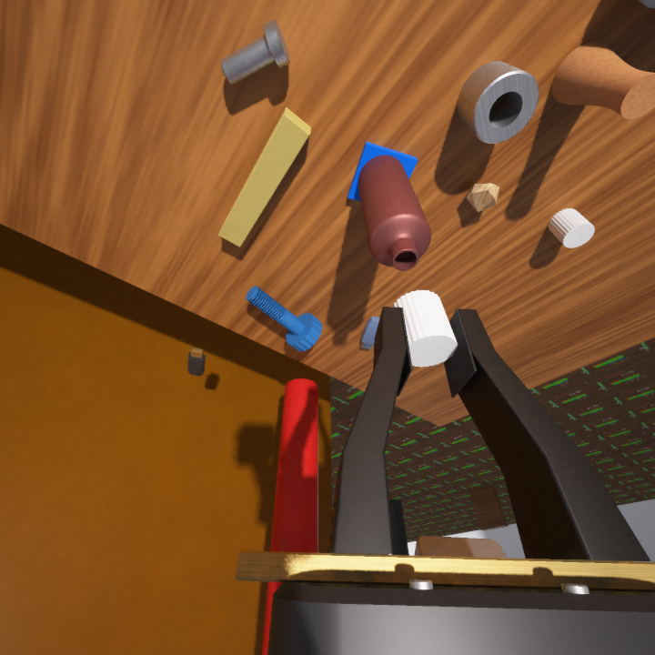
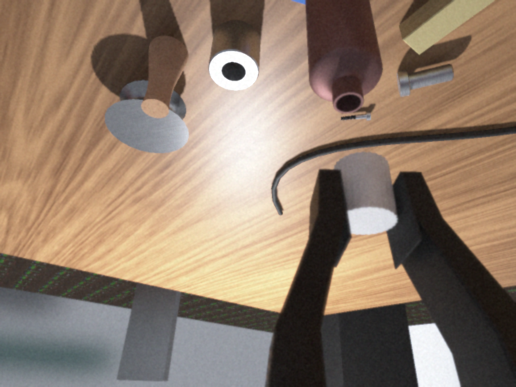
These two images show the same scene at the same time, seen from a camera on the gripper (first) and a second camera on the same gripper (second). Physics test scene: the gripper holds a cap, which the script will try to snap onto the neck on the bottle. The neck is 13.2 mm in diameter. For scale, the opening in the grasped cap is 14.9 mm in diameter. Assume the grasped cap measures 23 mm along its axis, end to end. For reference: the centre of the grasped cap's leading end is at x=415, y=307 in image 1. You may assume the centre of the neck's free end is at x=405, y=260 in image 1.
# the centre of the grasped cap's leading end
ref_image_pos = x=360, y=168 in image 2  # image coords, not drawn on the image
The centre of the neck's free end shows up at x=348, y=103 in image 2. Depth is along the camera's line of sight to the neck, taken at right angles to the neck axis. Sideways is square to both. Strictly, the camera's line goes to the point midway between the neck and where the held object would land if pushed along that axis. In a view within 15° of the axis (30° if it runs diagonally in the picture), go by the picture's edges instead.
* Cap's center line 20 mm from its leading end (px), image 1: x=427, y=345
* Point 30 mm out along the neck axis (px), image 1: x=417, y=301
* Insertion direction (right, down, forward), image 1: [0.00, -0.74, 0.68]
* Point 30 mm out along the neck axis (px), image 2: x=355, y=160
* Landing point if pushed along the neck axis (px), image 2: x=352, y=103
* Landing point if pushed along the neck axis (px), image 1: x=402, y=260
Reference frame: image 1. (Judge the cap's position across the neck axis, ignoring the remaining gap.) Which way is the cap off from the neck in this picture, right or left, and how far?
Left, 1.5 mm
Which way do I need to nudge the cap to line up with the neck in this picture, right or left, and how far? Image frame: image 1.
Right, 1.5 mm
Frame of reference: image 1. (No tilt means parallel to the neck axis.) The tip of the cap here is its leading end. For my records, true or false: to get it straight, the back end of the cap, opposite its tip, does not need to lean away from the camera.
True
